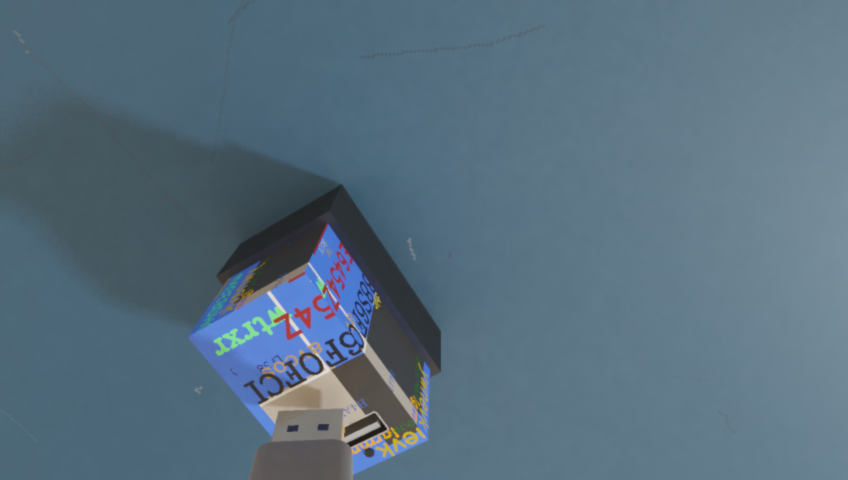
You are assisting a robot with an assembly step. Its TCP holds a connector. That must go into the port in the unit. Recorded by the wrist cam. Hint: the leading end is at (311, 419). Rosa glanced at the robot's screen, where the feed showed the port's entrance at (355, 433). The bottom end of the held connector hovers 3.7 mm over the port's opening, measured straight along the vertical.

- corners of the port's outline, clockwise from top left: (322, 437), (375, 412), (388, 429), (335, 454)
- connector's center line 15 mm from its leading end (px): (303, 474)
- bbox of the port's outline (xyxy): [322, 412, 388, 454]
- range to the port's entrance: 13.1 cm
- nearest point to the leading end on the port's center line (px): (352, 446)
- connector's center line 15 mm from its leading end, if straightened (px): (294, 477)
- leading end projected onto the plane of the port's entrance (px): (315, 406)
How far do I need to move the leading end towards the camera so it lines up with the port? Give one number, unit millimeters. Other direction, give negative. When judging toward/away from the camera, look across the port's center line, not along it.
-4
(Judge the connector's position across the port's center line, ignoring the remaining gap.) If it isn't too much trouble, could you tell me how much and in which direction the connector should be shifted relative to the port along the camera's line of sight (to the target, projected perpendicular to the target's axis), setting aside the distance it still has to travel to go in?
4 mm away from the camera
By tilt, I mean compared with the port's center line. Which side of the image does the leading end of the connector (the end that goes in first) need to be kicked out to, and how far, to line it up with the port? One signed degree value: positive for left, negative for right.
-5°
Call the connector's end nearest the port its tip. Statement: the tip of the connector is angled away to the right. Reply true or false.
false
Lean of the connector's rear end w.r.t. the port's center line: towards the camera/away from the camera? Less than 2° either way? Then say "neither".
towards
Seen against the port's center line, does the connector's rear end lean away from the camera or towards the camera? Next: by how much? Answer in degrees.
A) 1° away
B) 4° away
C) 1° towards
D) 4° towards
D
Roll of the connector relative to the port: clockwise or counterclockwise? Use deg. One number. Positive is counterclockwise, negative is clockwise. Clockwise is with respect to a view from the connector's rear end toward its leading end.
-31
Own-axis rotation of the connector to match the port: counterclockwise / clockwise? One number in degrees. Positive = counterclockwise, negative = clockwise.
31
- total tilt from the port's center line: 6°
